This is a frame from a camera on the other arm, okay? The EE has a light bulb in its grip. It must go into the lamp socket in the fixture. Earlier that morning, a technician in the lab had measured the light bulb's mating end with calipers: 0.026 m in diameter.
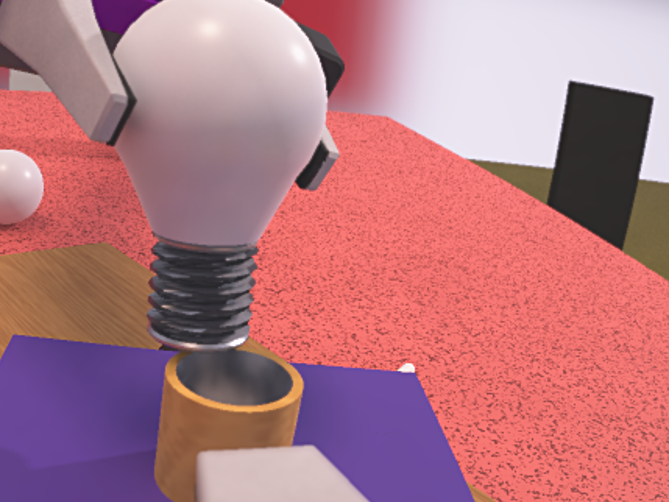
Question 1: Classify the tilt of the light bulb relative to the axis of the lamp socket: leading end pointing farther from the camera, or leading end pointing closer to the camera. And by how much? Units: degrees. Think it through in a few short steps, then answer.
If it were straight, the light bulb would be seen about 65° from end-on
It's seen about 69° from end-on
Its top leans 69 - 65 = 4° farther from the camera, so its leading end points closer to the camera
Answer: Closer, 4°
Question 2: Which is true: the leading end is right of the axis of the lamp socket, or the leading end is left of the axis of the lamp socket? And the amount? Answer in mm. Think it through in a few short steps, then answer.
Leading end at [197, 334], lamp socket at [234, 375]
Gap along the axis ≈ 3.0 mm
Pushed straight in, it lands at [196, 345]
Its miss has a component of 41.9 px left
Scale that way ≈ 4.18 px/mm
Offset = 41.9 / 4.18 = 10.0 mm
Answer: Left, 10.0 mm
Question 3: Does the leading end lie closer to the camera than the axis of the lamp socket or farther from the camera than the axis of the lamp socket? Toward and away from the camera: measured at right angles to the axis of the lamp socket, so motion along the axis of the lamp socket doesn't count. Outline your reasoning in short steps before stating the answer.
Leading end at [197, 334], lamp socket at [234, 375]
Gap along the axis ≈ 3.0 mm
Pushed straight in, it lands at [196, 345]
Its miss has a component of 25.4 px farther from the camera
Scale that way ≈ 1.9 px/mm
Offset = 25.4 / 1.9 = 13.4 mm
Answer: Farther
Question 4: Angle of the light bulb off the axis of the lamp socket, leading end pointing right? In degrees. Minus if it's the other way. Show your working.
Leading end at [197, 334]
50 mm back along its center line: [213, 129]
If it were straight, that would be at [218, 132]
The difference has a component of 6.3 px left
At about 4.4 px/mm, that's 6.3 / 4.4 = 1.4 mm
Its top leans asin(1.4 / 50) = 2° that way, so its leading end points right
Answer: 2
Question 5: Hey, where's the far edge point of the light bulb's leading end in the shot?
[200, 318]
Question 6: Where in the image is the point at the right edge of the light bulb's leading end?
[245, 338]
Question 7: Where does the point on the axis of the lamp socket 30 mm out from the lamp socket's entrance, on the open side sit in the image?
[251, 253]
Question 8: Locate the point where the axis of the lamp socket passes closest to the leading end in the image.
[236, 364]
